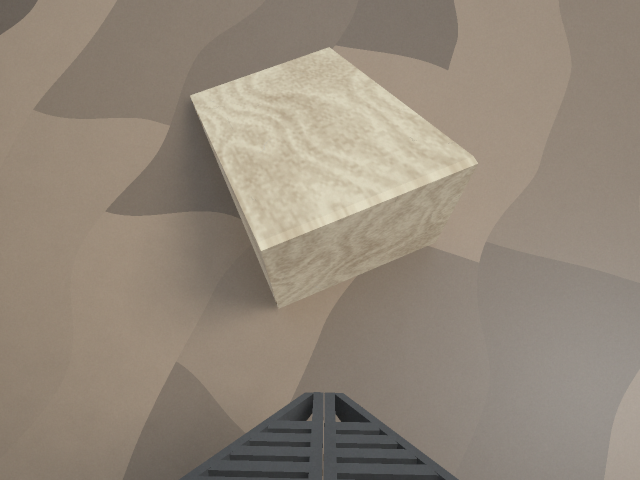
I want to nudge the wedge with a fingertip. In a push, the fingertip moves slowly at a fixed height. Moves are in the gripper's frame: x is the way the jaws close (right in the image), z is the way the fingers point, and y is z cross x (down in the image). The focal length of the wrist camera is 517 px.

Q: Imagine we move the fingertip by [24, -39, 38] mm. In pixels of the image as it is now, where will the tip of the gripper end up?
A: [429, 162]

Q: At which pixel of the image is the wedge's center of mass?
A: [320, 171]

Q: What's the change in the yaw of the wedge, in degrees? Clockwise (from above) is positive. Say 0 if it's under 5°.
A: -16

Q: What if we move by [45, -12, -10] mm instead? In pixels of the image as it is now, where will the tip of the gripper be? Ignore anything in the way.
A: [596, 389]
